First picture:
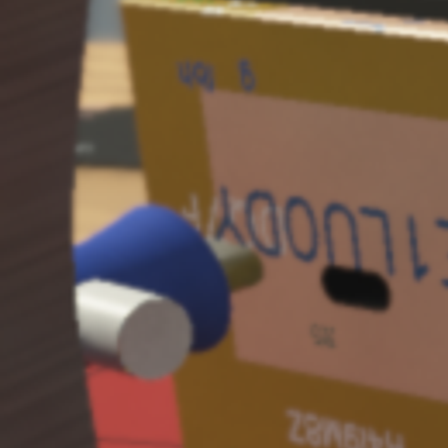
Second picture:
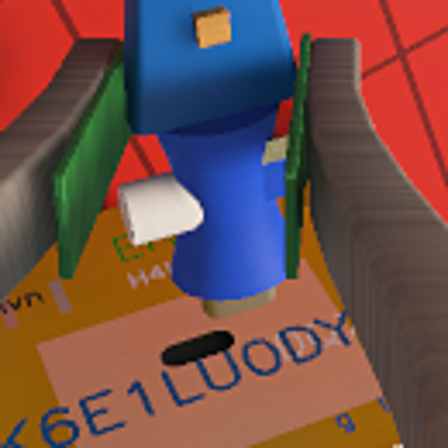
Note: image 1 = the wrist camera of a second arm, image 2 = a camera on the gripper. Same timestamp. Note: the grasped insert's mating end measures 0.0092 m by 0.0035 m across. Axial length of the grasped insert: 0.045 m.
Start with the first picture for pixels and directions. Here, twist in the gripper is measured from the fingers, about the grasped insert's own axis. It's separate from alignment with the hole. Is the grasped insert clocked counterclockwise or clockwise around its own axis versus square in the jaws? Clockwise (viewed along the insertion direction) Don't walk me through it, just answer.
counterclockwise
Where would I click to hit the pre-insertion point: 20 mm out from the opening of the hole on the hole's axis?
(170, 336)
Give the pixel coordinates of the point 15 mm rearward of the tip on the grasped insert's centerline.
(86, 307)
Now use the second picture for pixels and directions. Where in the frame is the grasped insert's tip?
(239, 302)
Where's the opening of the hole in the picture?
(197, 348)
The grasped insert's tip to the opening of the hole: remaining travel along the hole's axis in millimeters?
9.4 mm
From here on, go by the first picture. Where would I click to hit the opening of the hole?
(355, 288)
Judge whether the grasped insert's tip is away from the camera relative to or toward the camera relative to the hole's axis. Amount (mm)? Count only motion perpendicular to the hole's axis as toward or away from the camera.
away, 3.4 mm
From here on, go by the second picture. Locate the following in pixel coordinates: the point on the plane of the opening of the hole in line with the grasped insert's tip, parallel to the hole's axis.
(244, 357)
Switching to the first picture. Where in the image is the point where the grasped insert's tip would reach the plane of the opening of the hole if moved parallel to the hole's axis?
(316, 240)
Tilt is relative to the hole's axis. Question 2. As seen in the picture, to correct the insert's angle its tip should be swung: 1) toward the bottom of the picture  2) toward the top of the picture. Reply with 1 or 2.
1
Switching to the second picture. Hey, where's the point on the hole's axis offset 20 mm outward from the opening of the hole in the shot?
(183, 228)
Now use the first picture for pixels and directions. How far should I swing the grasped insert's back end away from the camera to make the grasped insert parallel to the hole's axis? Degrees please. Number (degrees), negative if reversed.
-1
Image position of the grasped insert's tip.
(231, 260)
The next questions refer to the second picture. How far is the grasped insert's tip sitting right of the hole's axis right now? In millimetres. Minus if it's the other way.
5.7
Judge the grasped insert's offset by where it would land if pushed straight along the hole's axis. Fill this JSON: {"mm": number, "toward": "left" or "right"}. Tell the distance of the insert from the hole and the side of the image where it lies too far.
{"mm": 5.7, "toward": "right"}
